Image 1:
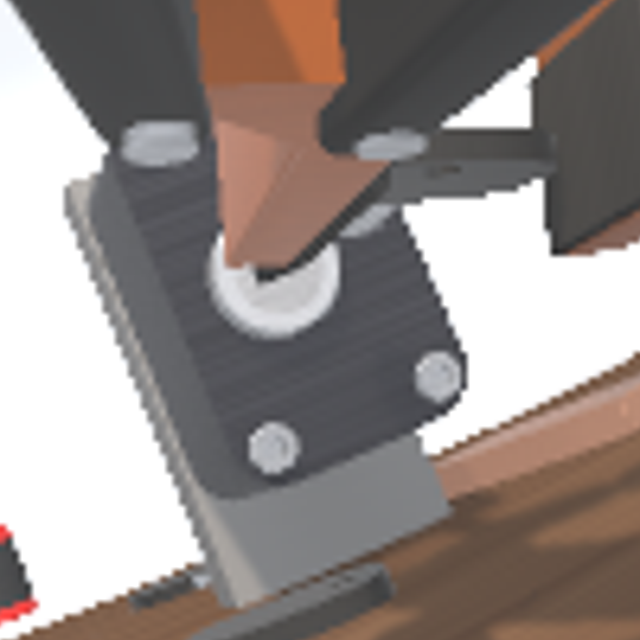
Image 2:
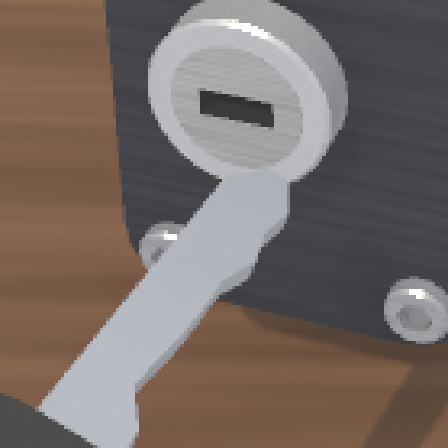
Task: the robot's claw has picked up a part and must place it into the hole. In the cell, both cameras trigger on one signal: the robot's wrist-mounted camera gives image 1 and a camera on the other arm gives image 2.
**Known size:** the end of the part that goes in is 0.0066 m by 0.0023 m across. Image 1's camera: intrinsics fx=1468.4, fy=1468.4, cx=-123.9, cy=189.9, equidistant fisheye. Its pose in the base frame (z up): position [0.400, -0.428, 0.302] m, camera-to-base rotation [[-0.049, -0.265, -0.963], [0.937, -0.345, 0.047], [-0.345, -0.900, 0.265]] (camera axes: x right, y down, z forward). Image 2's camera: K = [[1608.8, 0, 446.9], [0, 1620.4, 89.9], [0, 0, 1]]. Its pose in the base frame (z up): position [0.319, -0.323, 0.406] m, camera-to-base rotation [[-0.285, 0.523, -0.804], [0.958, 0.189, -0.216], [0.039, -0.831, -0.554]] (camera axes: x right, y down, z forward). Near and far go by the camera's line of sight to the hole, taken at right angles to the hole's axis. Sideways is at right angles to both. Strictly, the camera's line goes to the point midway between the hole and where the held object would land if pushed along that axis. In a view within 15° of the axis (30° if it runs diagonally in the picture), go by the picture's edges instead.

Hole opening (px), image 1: (278, 267)
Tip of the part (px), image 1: (343, 228)
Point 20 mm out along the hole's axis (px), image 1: (313, 232)
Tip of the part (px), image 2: (274, 183)
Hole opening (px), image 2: (236, 108)
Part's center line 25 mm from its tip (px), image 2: (112, 393)
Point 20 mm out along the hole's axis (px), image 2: (137, 244)
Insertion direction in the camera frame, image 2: [0.28, -0.52, 0.80]
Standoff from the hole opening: 9.5 mm
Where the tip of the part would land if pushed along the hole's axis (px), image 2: (315, 120)
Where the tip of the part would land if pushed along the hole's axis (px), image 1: (325, 245)
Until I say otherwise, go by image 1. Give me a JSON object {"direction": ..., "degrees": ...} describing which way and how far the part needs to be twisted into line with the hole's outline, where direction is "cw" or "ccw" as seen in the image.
{"direction": "ccw", "degrees": 20}
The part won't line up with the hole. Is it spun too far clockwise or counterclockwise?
It's spun 20° too far clockwise.
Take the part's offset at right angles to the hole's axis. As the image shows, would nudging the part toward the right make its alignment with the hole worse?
Yes
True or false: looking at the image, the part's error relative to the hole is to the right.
True
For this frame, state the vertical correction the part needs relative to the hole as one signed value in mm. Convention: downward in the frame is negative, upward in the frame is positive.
-3.0 mm
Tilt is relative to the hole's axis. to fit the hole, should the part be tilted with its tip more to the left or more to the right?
left
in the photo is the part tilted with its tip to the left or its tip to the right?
right
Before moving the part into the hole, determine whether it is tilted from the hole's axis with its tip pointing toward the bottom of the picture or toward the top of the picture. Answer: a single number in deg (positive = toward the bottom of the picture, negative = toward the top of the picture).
-6
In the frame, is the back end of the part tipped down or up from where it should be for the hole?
down
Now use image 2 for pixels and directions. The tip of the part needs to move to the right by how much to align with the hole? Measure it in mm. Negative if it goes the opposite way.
-6.3
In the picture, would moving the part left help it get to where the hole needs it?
Yes
